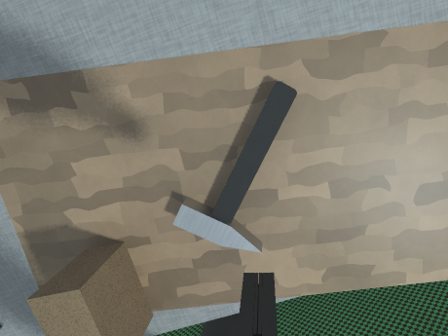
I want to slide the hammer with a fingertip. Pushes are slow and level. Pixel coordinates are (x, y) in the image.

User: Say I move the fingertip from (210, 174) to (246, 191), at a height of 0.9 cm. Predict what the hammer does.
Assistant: It slides, and turns clockwise by about 35° (seen from above).
